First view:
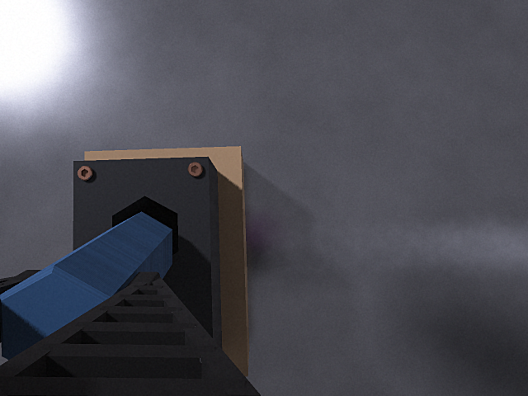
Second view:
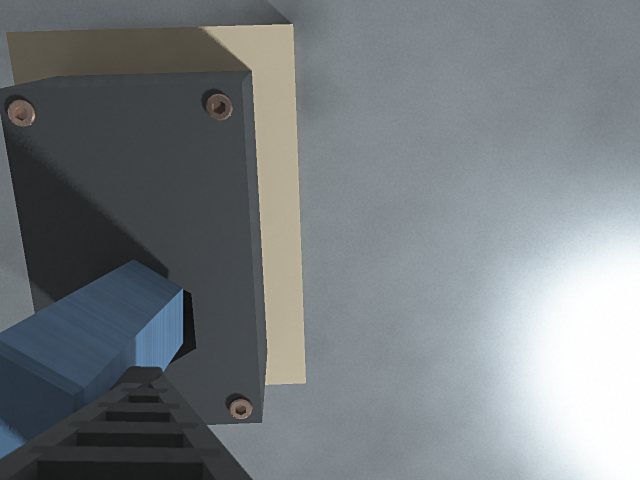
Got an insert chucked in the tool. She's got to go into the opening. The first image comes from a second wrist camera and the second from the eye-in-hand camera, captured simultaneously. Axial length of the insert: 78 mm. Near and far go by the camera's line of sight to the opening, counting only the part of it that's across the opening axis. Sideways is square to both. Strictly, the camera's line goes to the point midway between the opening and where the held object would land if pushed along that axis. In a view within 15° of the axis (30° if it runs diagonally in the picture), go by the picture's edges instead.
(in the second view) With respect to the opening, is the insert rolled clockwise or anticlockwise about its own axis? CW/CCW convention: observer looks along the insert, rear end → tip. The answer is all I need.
Clockwise

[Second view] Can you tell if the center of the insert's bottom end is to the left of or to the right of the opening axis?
Left

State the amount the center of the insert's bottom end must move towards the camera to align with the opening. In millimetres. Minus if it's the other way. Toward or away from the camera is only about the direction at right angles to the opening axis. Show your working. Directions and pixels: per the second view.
The second view: tip at (135, 313), opening at (141, 323)
The first view: tip at (142, 245), opening at (145, 233)
Let g be the gap along the axis, d the offset away from the second view's camera, and s the offset to the right in the second view
s ≈ -2.5 mm
In the second view it looks -1.5 mm out along the axis: 0.46 g + 0.89 d + 0.01 s = -1.5
In the first view it looks 1.1 mm out along the axis: 0.25 g - 0.49 d + 0.83 s = 1.1
Solving: g = 4.7 mm, d = -4.1 mm
So: -4.1

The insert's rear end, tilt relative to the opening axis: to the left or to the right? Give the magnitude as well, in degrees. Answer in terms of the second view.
6 degrees left

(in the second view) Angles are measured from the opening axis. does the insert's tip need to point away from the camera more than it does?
no
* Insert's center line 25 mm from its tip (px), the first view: (124, 262)
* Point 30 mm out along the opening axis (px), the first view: (122, 234)
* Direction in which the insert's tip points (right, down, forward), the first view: [-0.02, -0.12, 0.99]
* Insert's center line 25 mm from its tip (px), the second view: (106, 339)
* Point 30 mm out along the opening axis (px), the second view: (112, 381)
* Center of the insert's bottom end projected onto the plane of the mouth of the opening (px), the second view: (139, 306)
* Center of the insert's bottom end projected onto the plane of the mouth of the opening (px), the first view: (145, 245)

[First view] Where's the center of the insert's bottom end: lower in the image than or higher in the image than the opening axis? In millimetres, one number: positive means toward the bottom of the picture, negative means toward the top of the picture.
4.7

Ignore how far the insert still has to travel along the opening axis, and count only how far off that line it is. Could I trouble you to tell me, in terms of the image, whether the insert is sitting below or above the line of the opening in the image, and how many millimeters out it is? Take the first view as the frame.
Below, 4.7 mm
